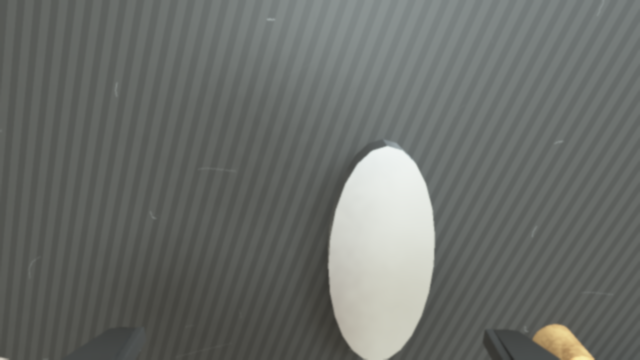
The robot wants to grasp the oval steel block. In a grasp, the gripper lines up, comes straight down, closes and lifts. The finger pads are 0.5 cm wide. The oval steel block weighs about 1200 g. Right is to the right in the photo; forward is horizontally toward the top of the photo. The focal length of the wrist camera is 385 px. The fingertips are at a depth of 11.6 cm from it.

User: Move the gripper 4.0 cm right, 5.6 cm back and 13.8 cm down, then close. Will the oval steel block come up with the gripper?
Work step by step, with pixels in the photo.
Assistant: Open fingertips: [301, 256] and [448, 257]
Their height above the table: 0.6 cm
Way in: clear.
The fingers overlap it by 1.2 cm from their tips.
Width at the pads: 6.9 cm
Once gripped, the pads press on it head-on.
Weight: about 1200 g
Center of mass: [379, 258], 0.1 cm horizontally from the middle of where it's gripped
The pads can hold that.
Answer: Yes
